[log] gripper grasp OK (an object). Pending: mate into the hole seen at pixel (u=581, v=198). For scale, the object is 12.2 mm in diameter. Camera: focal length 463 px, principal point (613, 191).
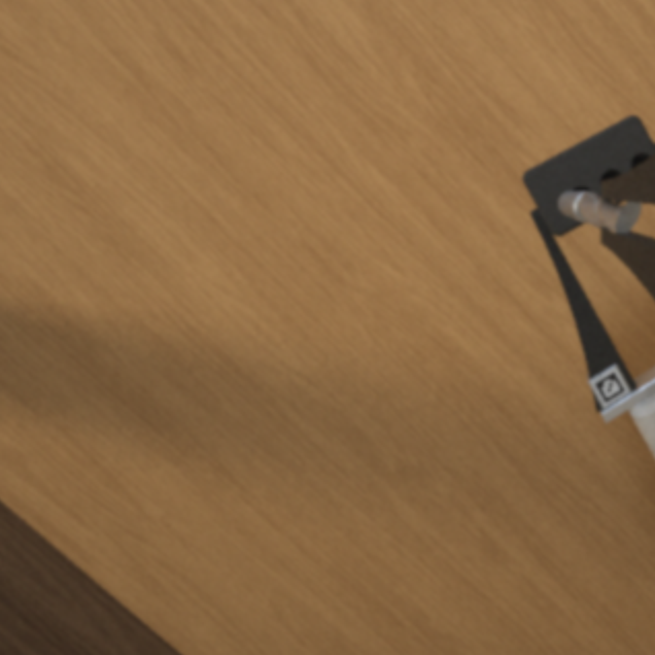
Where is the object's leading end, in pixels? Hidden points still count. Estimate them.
(570, 203)

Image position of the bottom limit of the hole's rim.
(581, 210)

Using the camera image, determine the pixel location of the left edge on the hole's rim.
(569, 198)

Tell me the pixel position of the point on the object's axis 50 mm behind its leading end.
(592, 208)

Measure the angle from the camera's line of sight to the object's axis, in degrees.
10°

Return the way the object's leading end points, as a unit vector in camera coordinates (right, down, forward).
[-0.26, -0.01, 0.97]

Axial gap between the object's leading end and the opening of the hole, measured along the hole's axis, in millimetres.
Unclear when looking along the axis: probably 0 to 16 mm. A look from the side would settle it.

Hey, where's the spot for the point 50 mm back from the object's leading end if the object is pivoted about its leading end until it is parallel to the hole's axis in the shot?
(574, 200)

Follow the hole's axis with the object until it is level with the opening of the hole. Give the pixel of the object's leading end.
(569, 204)

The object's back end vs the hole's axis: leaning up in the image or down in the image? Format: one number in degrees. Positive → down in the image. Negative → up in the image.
3

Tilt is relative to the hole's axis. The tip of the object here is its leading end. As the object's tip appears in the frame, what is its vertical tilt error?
Tip tilted up

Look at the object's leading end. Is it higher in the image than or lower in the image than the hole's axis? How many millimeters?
lower, 3.0 mm

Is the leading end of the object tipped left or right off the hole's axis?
left

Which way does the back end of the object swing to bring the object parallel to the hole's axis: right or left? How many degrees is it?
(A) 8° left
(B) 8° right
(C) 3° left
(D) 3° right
A
